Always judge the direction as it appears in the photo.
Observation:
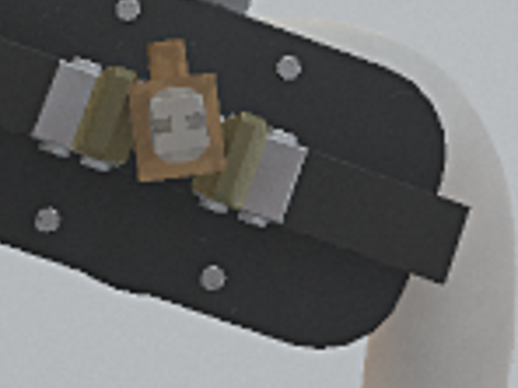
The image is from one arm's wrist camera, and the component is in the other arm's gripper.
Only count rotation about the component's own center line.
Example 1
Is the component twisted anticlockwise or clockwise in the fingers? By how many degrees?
anticlockwise, 27.4°
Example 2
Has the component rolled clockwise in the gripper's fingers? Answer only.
no
